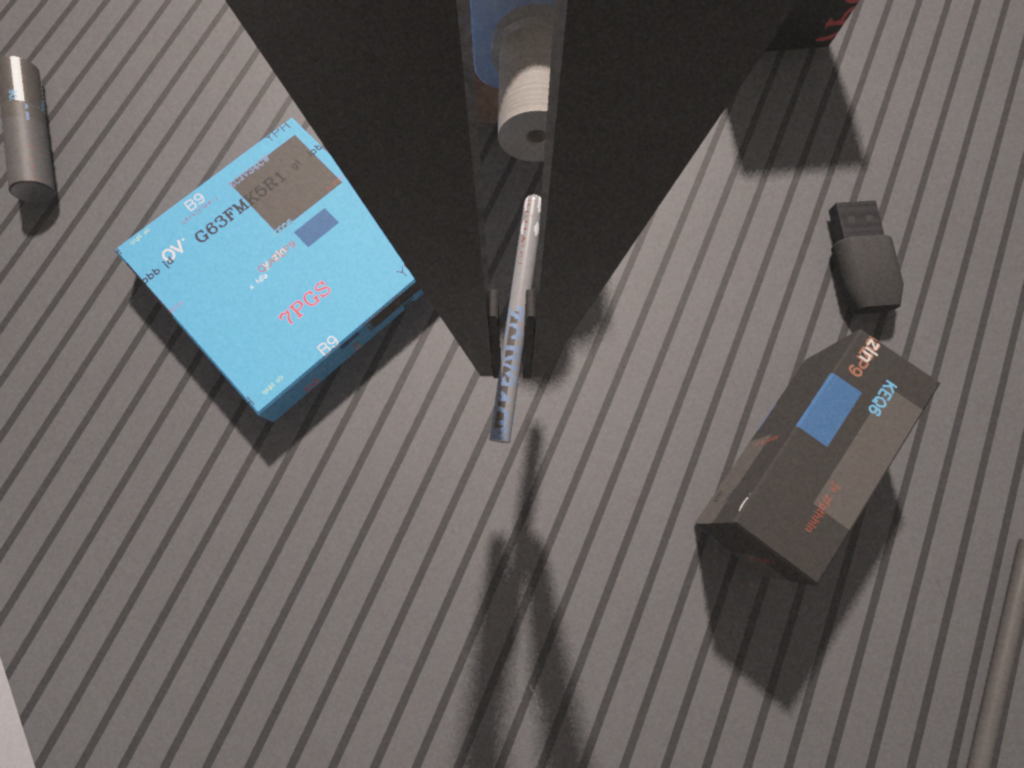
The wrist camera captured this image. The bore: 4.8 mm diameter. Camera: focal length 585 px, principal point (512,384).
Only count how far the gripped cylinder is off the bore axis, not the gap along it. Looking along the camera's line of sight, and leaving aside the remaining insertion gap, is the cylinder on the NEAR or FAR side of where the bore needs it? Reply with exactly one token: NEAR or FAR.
NEAR

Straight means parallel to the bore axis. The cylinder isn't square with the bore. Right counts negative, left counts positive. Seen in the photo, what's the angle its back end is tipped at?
7°

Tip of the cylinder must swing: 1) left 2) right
1

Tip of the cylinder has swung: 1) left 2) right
2
